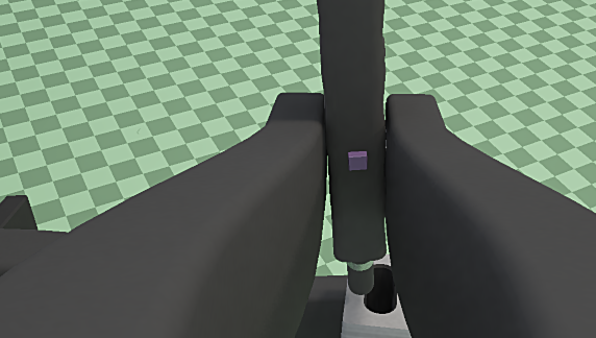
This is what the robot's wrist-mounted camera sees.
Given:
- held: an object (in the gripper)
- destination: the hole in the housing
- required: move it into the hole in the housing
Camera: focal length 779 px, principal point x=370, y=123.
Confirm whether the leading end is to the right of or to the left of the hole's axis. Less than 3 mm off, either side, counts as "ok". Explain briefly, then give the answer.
Leading end at x=359, y=267, hole at x=381, y=287
Gap along the axis ≈ 4.2 mm
Pushed straight in, it lands at x=357, y=288
Its miss has a component of 23.5 px to the left
Scale that way ≈ 5.96 px/mm
Offset = 23.5 / 5.96 = 3.9 mm
So: left

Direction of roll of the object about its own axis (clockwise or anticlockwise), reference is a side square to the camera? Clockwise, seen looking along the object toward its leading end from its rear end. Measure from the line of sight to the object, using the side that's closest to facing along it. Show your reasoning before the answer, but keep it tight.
Across its leading end, its midline runs from x=347, y=268 to x=371, y=266
Square to the camera, that would run from x=347, y=268 to x=371, y=267
So it's rolled about 2° anticlockwise
So: anticlockwise

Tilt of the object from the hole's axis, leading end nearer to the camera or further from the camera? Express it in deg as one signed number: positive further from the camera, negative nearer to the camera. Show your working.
If it were straight, the object would be seen about 53° from end-on
It's seen about 41° from end-on
Its rear end leans 53 - 41 = 12° nearer to the camera, so its leading end points further from the camera
So: 12

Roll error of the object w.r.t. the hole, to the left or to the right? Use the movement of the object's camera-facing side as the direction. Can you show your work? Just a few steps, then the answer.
Across its leading end, its midline runs from x=347, y=268 to x=371, y=266
Matched to the hole, that would run from x=347, y=267 to x=371, y=268
So it's rolled about 8° to the right
So: right

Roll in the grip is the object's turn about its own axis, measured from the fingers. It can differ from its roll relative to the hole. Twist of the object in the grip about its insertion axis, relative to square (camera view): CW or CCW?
CCW

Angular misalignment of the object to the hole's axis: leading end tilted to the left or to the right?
right

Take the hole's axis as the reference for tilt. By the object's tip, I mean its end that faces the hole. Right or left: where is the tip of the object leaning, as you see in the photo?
right

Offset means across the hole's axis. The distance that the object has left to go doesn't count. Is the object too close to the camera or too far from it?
Too close

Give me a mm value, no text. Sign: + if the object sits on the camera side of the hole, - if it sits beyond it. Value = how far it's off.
0.8
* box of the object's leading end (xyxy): [346, 242, 373, 294]
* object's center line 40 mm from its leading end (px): x=351, y=68
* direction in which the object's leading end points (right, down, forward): [0.02, 0.78, 0.63]
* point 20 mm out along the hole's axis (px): x=393, y=186
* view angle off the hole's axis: 52 degrees
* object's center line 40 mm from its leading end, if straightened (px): x=382, y=40
